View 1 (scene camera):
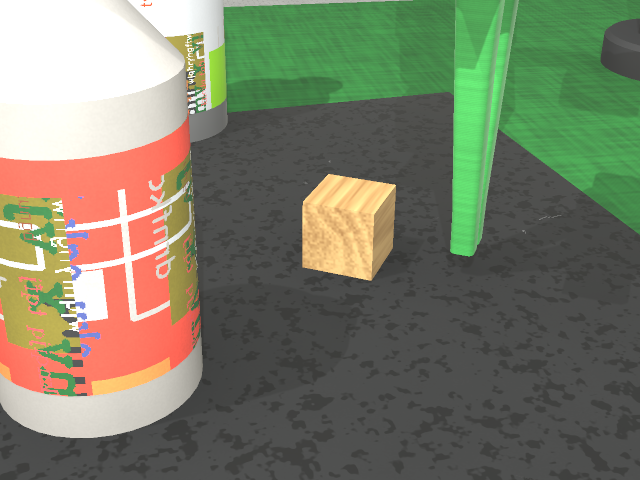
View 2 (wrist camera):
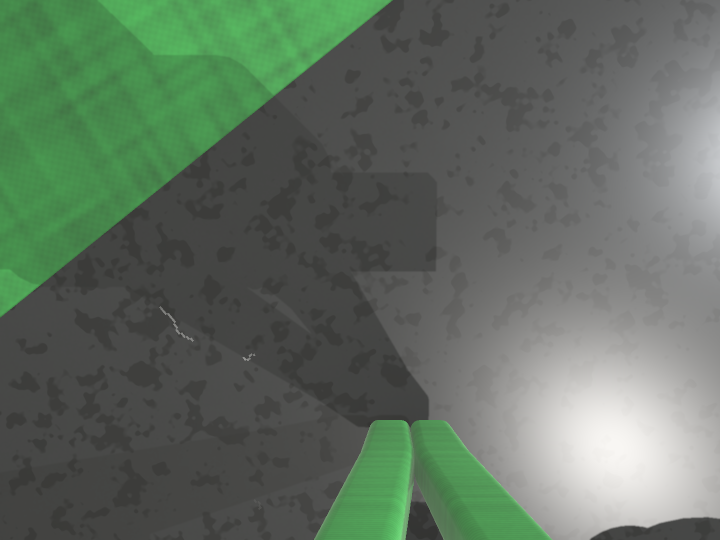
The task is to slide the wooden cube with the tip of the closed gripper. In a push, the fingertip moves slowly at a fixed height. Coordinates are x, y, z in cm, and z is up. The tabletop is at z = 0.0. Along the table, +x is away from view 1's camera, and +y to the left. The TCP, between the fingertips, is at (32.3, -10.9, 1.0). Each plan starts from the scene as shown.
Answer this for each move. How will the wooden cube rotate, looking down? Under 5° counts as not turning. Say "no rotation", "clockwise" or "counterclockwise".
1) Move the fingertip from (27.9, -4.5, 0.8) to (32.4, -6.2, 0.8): no rotation
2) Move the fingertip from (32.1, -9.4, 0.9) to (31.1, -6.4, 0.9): clockwise
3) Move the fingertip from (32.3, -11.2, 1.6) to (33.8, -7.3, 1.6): counterclockwise
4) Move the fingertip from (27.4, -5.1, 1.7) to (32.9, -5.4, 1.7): clockwise
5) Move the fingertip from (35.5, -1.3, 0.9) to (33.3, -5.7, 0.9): no rotation
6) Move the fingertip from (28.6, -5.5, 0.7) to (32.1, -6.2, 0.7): no rotation
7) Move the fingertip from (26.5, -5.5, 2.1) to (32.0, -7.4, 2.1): counterclockwise
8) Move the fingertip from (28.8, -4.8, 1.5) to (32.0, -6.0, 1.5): no rotation
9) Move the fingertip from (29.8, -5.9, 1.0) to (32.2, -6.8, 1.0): counterclockwise
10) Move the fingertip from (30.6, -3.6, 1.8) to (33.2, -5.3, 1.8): clockwise
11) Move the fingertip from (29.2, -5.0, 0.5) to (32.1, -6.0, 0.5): no rotation
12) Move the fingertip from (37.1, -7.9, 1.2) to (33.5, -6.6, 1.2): no rotation
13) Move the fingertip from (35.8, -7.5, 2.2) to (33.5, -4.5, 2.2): counterclockwise
